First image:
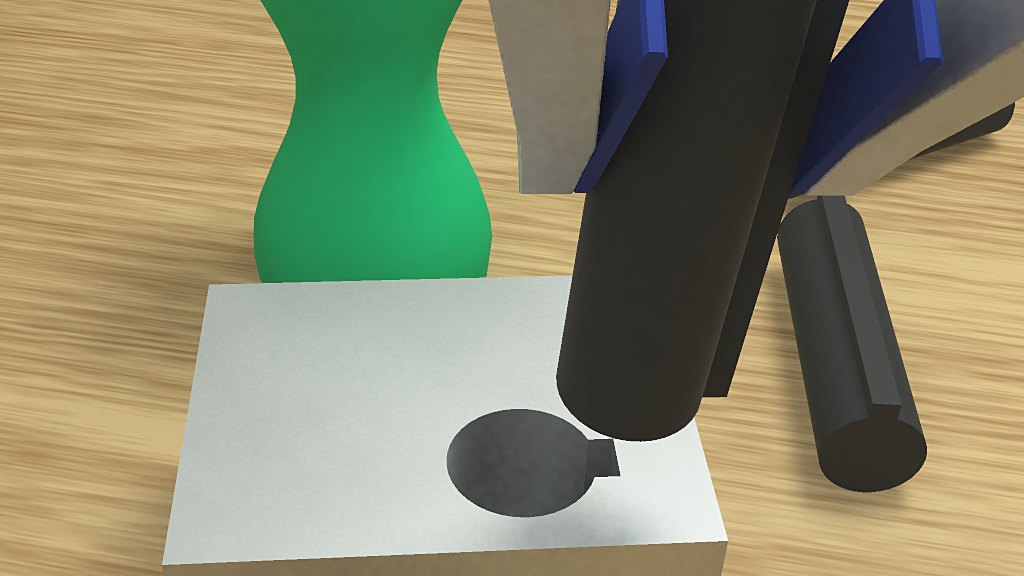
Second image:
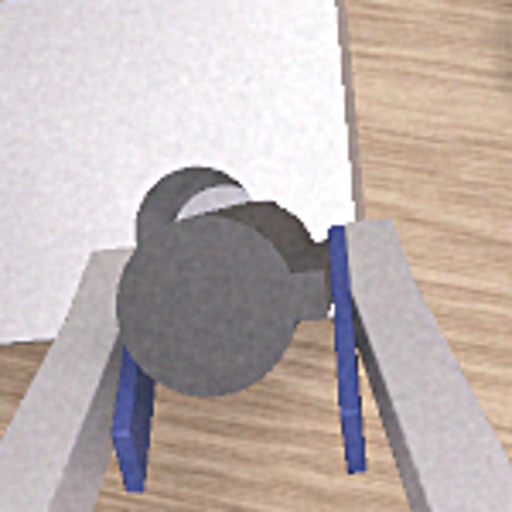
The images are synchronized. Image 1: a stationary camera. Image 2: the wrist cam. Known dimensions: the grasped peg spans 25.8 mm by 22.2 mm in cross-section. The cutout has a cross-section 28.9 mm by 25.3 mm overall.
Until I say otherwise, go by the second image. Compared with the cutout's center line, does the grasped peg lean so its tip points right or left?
left

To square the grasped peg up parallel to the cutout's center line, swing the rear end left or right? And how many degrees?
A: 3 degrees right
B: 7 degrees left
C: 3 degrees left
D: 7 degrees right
C

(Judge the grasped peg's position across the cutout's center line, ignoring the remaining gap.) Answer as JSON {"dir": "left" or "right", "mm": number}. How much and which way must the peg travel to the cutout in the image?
{"dir": "left", "mm": 15}

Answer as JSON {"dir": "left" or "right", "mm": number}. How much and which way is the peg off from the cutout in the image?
{"dir": "right", "mm": 15}

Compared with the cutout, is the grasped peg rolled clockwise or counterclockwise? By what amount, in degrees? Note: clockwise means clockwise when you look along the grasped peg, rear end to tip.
counterclockwise, 1 degree

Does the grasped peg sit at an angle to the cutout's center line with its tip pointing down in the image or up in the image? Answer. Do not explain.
up

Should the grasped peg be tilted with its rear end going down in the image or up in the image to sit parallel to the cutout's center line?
up

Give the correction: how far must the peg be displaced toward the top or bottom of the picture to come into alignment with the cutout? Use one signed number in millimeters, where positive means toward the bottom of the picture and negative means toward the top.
-8 mm

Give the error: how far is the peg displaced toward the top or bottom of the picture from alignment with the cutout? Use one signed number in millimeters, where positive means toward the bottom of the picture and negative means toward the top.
+8 mm

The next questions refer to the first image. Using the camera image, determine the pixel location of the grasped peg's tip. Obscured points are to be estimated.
x=628, y=383

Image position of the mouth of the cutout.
x=521, y=460

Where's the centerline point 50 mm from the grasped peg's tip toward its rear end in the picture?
x=688, y=120

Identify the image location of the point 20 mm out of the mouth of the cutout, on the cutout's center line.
x=525, y=371

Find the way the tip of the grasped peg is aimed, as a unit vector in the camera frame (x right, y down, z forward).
[-0.08, 0.71, 0.70]

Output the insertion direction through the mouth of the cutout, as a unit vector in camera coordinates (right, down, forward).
[-0.03, 0.79, 0.62]

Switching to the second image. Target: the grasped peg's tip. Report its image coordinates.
x=256, y=263

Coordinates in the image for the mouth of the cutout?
x=196, y=229

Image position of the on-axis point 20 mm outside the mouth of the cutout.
x=177, y=221

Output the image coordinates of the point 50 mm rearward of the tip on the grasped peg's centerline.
x=229, y=286

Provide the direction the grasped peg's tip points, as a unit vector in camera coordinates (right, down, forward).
[0.12, -0.07, 0.99]

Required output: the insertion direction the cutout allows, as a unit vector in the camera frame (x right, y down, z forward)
[0.17, 0.04, 0.98]

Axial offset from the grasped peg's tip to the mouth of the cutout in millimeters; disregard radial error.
25 mm

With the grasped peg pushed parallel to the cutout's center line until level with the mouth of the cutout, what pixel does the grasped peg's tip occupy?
x=273, y=269

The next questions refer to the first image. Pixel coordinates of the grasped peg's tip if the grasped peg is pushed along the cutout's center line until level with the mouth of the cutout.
x=615, y=498
